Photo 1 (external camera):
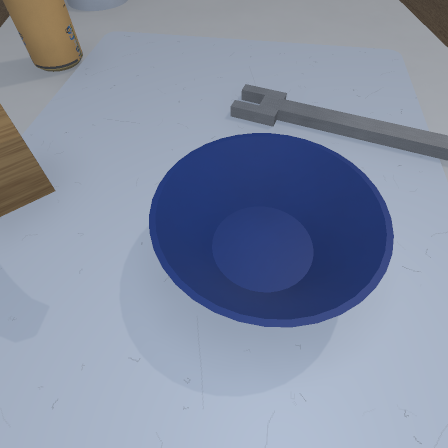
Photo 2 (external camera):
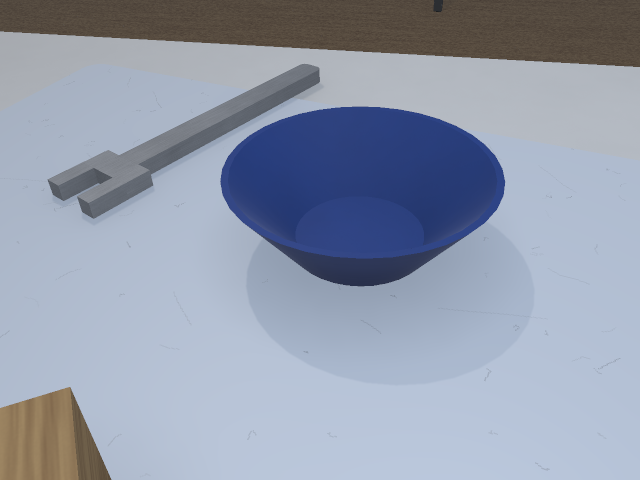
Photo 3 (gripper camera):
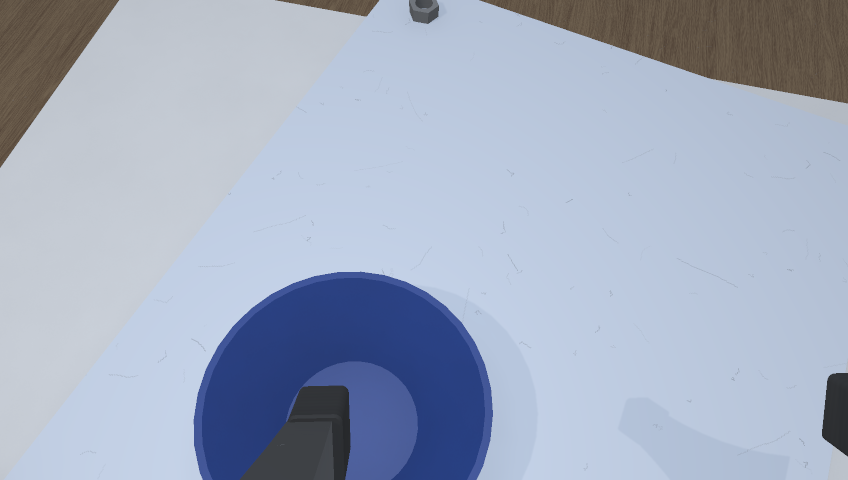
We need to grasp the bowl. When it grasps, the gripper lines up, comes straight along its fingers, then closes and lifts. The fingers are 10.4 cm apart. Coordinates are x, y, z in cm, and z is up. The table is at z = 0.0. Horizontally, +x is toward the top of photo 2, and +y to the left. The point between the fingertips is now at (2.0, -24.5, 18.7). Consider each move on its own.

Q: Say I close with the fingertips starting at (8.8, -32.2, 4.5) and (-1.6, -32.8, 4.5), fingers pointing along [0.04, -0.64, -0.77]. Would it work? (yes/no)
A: no

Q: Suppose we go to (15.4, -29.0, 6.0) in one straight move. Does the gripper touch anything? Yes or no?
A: No
